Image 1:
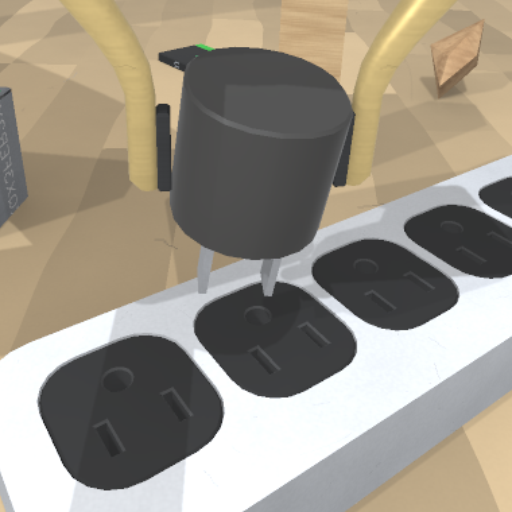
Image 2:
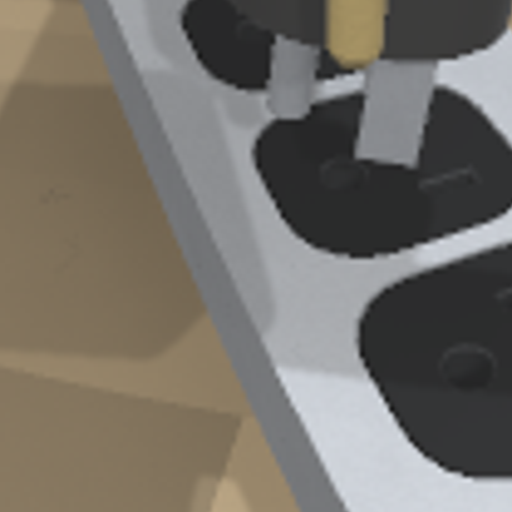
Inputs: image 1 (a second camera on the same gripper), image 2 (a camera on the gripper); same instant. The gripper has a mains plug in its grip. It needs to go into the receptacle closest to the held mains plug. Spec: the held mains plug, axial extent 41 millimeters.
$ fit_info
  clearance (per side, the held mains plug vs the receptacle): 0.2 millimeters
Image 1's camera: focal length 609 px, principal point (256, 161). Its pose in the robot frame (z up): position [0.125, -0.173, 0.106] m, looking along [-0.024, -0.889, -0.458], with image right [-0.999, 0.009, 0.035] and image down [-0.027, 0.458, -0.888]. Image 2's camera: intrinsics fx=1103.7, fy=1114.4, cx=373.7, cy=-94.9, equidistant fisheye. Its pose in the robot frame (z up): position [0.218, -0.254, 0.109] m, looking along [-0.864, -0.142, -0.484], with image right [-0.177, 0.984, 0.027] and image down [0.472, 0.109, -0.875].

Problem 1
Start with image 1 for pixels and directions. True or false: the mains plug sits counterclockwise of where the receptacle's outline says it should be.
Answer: False.

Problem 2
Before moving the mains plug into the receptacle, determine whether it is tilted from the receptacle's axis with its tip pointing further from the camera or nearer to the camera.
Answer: Further

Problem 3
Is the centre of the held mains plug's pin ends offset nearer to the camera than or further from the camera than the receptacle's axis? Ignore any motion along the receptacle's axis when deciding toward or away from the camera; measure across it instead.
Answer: Further

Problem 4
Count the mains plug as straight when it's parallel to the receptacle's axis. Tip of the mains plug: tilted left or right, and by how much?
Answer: Left by 8°

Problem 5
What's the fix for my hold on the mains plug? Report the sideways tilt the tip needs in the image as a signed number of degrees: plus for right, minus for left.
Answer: 8°

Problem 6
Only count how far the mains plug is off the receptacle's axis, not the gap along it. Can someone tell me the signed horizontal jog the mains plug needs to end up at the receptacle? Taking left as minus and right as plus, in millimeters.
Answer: +9.3 mm

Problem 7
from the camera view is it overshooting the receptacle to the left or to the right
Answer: to the left
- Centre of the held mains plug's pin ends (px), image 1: (231, 265)
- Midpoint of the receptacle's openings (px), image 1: (274, 331)
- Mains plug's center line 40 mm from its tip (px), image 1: (267, 91)
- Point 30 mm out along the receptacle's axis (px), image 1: (282, 207)
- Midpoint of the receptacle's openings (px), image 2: (388, 160)
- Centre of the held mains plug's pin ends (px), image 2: (340, 119)
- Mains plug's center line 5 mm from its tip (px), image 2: (347, 80)
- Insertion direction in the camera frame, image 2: [-0.03, 0.87, 0.48]
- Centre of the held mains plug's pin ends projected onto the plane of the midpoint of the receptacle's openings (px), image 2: (339, 207)
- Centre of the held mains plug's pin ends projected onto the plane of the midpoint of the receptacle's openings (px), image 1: (230, 316)
